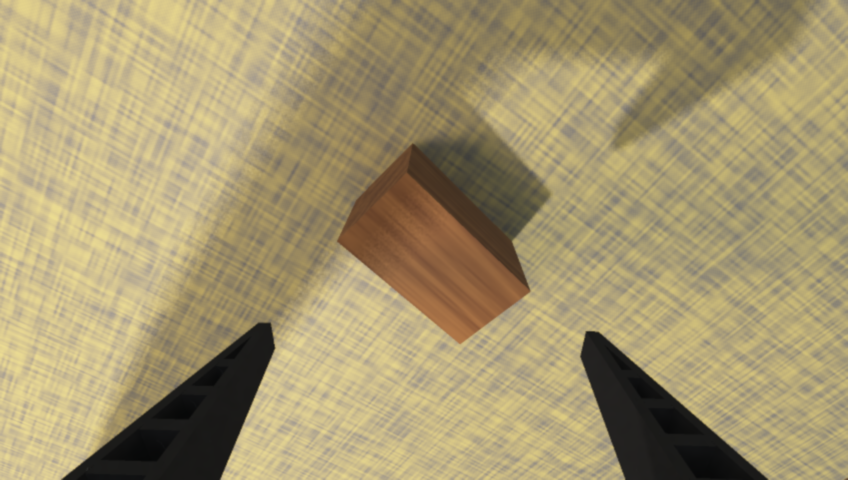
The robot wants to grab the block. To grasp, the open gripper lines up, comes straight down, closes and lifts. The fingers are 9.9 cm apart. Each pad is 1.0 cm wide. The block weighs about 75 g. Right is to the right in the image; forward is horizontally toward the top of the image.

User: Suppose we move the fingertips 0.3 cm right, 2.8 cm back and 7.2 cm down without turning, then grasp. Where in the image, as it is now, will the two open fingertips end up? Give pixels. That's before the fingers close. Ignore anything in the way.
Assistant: (336, 289) and (533, 294)

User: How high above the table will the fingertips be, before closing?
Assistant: 1.2 cm

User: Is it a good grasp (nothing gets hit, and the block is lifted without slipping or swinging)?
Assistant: No

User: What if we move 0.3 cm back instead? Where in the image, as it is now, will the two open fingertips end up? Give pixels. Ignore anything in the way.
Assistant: (274, 342) and (581, 351)

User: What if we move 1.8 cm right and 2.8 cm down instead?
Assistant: (344, 289) and (606, 295)
